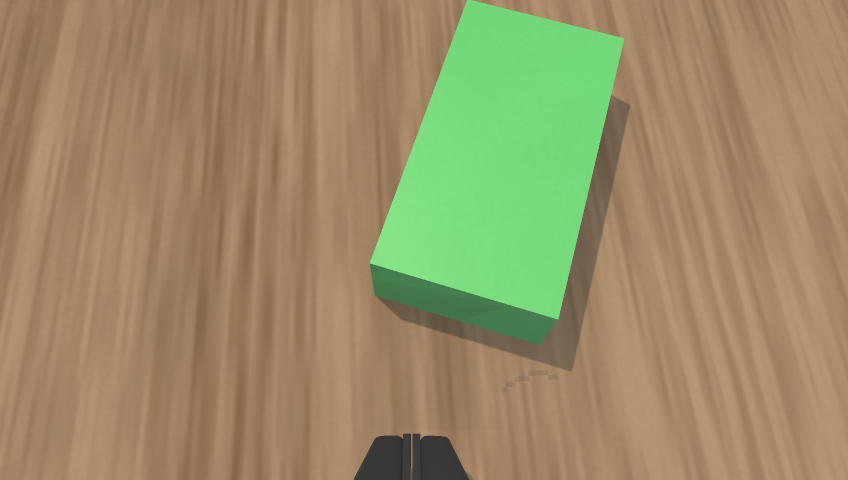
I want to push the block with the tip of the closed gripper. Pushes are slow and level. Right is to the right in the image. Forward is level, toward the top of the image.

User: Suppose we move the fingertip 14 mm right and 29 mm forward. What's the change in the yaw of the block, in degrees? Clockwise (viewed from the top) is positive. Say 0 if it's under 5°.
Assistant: -13
